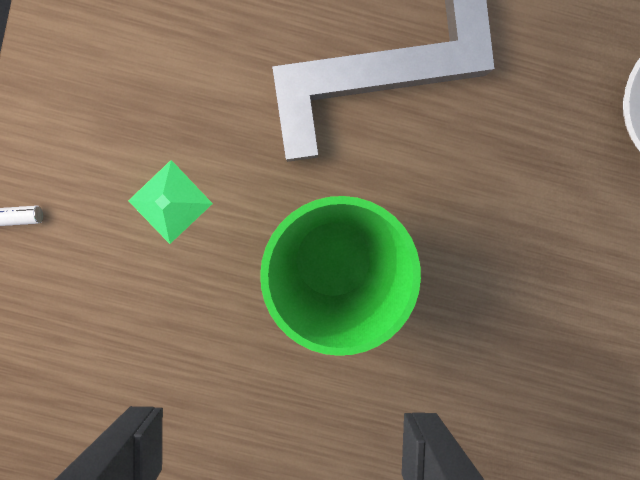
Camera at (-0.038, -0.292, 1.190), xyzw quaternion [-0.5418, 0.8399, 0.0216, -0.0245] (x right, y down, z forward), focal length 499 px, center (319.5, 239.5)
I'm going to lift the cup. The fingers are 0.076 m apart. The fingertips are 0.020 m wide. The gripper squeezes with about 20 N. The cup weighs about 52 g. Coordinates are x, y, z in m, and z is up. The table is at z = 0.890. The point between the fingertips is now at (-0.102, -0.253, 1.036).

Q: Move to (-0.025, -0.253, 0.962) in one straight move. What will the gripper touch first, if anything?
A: The cup

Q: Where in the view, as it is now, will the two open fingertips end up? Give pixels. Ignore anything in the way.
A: (137, 213) and (304, 218)

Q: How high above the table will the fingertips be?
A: 0.072 m
